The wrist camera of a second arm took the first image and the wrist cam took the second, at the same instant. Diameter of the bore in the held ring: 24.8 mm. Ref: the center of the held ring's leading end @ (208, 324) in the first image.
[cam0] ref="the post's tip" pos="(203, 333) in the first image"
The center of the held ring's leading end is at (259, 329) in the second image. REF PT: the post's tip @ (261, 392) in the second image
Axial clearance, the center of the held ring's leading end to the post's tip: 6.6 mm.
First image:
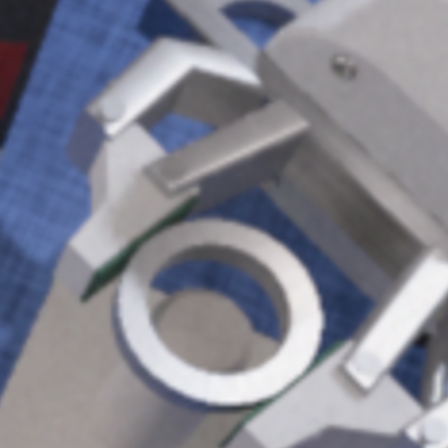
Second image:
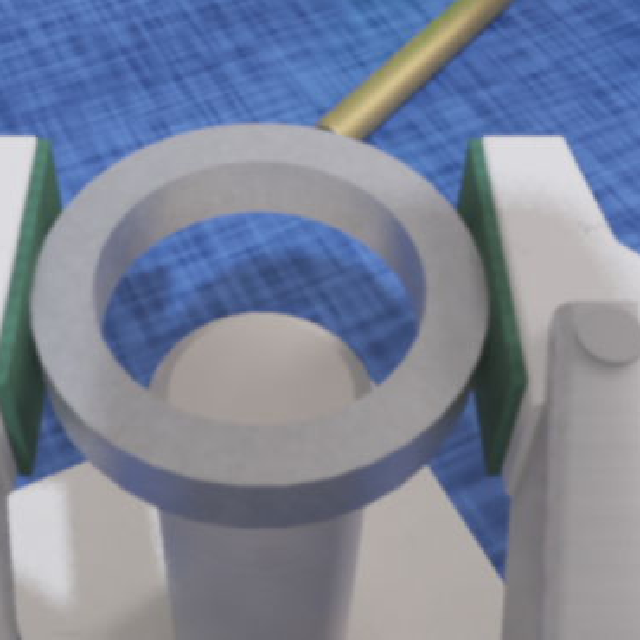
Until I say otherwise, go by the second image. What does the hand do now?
It's lined up and straight, so slide it straight on.
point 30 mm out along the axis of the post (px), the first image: (257, 259)
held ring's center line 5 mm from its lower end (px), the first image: (217, 312)
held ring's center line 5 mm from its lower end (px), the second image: (259, 290)
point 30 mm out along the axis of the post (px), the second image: (261, 128)
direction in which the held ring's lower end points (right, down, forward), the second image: [0.00, 0.69, 0.72]
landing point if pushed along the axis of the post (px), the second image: (259, 376)
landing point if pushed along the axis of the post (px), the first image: (197, 339)
